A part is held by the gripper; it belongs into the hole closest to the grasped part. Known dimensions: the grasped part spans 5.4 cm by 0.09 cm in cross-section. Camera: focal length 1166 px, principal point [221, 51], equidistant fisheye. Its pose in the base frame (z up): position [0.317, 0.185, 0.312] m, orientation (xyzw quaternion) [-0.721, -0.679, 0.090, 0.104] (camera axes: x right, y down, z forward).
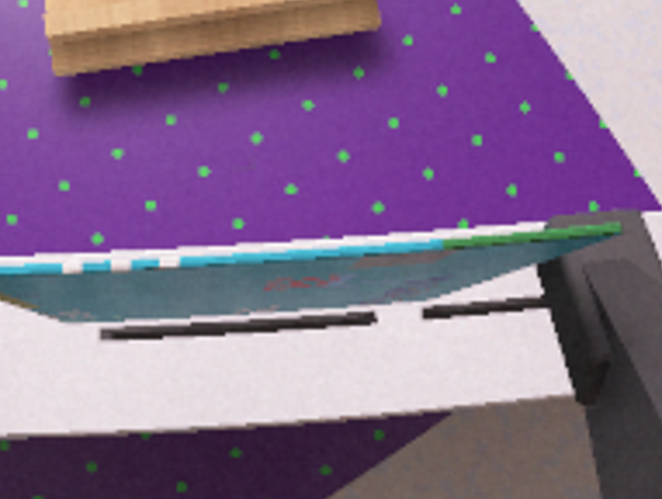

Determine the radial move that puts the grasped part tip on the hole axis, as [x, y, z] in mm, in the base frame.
[0.0, 0.0, 0.0]

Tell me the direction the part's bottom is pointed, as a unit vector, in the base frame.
[0.00, 0.00, -1.00]

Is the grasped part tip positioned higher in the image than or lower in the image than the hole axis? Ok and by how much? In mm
0.0 mm

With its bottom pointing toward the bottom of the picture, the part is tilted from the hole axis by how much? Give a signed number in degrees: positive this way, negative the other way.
0

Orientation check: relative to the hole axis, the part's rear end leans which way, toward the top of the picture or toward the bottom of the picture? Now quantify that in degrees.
0°

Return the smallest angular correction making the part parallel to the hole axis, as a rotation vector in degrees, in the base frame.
[0, 0, 0]

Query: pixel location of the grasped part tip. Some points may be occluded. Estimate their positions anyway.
[248, 311]

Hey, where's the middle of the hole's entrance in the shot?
[238, 327]

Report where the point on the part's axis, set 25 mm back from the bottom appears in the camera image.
[254, 301]

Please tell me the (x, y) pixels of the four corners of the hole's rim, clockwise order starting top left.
[97, 327], [376, 310], [377, 324], [98, 341]

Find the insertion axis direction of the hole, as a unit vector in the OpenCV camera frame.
[-0.01, 0.27, 0.96]

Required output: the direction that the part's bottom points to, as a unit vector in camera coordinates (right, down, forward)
[-0.01, 0.27, 0.96]

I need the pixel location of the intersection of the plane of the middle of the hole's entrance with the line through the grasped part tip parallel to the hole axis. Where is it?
[238, 327]

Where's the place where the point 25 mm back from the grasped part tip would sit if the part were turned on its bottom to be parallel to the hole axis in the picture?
[254, 301]

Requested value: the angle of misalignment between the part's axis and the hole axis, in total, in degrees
0
